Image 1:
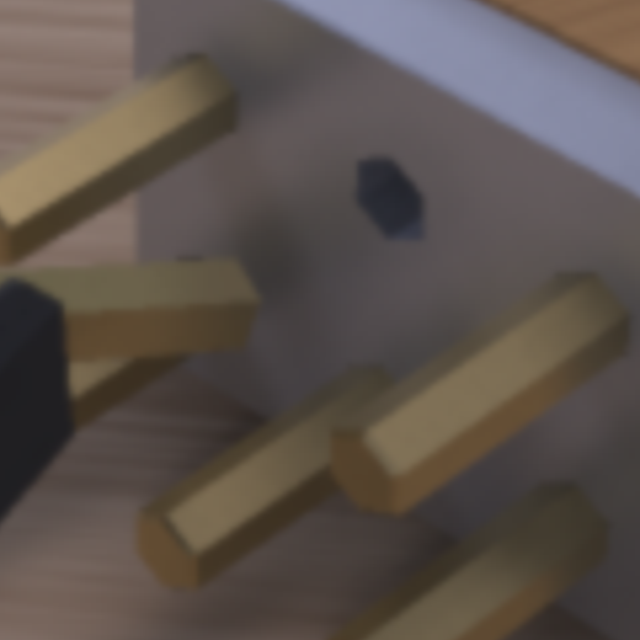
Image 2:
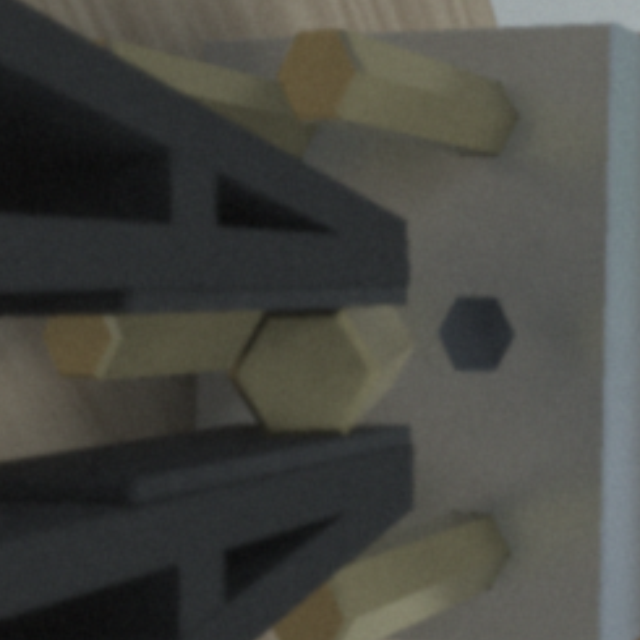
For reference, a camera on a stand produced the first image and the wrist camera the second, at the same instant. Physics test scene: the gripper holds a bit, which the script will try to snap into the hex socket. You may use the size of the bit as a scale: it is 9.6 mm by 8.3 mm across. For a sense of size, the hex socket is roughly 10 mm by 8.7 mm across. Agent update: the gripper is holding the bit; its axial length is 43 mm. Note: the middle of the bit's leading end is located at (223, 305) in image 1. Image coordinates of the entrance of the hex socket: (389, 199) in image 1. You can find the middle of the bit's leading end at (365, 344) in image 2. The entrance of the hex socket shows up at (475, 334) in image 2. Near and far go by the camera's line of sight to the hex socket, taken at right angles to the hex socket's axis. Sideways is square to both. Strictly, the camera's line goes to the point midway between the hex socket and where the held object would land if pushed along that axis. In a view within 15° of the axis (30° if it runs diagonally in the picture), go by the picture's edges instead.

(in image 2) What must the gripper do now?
Tilt the bit's rear end 2° toward the top of the picture and 28° away from the viewer, pivoting on its tip. Roll it 2° clockwise, as seen from its rear end. Then slide it straight in.
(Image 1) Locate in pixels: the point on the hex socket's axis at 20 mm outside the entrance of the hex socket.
(245, 292)
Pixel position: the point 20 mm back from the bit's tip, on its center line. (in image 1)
(84, 314)
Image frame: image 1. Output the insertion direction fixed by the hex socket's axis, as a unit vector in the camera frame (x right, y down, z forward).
[0.74, -0.45, 0.50]
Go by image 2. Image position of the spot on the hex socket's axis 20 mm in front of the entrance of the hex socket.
(379, 339)
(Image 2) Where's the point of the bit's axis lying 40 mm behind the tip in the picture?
(309, 371)
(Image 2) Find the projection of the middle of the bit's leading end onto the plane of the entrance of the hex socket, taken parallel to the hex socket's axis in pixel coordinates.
(479, 337)
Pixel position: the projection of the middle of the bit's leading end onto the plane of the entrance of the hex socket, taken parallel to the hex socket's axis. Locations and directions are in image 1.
(392, 196)
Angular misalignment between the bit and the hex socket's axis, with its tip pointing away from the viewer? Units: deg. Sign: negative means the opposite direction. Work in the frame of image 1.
22
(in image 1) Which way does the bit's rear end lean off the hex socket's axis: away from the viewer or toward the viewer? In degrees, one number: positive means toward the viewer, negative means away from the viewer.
22
